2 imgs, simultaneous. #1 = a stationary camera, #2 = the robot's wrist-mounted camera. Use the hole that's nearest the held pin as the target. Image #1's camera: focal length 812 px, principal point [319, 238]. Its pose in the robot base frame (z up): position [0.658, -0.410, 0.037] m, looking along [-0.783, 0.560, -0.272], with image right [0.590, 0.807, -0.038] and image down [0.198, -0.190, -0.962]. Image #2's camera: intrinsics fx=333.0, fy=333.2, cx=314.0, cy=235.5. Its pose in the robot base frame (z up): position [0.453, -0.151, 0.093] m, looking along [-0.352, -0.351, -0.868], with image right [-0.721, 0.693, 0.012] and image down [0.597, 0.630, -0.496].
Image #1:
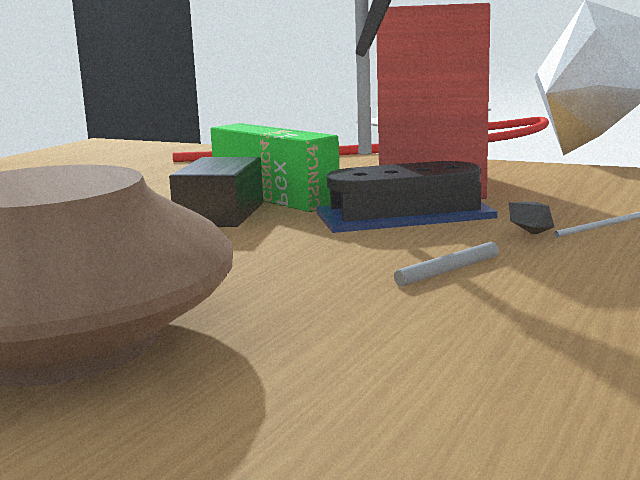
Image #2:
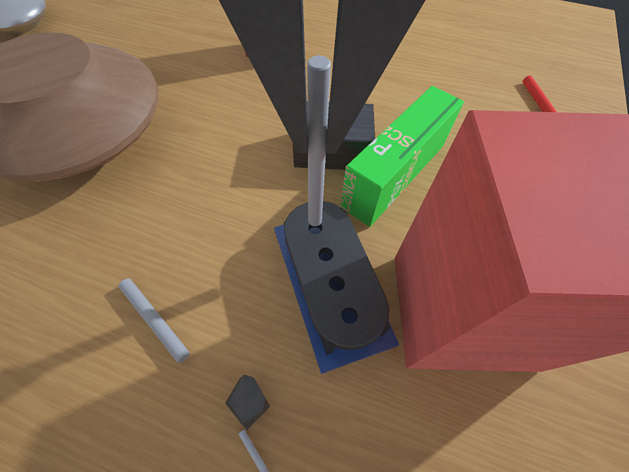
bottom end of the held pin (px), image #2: [315, 220]
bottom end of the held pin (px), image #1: [365, 153]
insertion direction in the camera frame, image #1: [0.04, 0.96, 0.27]
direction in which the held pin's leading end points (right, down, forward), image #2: [-0.01, 0.50, 0.87]
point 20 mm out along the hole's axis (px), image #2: [315, 199]

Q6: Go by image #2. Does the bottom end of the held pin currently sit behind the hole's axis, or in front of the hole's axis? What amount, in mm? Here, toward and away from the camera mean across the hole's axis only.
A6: in front, 2.1 mm

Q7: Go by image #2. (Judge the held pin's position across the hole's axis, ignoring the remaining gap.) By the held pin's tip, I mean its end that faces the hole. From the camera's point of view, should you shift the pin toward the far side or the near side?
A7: The far side
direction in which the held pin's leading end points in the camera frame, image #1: [0.04, 0.96, 0.27]
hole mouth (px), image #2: [315, 227]
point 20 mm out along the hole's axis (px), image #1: [359, 125]

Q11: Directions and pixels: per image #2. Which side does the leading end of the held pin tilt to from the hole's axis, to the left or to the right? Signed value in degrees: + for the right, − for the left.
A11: 0
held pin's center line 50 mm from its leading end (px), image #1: [362, 27]
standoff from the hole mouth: 8.6 mm
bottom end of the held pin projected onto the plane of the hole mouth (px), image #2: [314, 231]
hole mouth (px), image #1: [360, 174]
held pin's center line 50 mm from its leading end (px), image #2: [317, 122]
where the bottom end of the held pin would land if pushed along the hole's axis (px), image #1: [365, 174]
